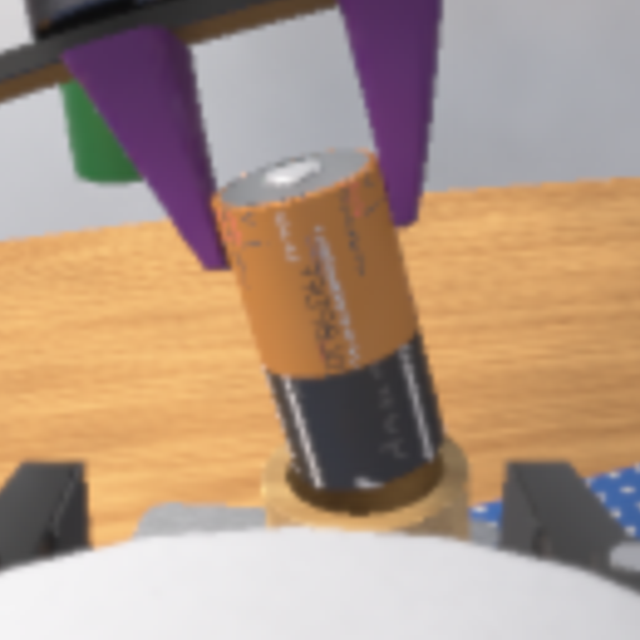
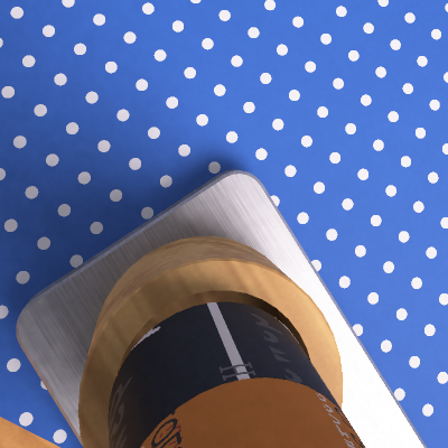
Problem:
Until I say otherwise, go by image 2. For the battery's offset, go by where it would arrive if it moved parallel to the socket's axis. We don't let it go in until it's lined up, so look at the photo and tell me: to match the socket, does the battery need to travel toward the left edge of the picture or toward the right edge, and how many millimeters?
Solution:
Toward the right edge, 0.8 mm
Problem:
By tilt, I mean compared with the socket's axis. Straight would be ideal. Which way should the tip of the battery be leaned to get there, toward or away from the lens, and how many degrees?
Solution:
Away from the lens, 10.9°
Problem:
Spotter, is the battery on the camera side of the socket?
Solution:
Yes
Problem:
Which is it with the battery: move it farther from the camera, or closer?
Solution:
Move it farther from the camera, 0.9 mm.
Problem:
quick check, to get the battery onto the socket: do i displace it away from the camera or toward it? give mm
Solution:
away from the camera, 0.9 mm
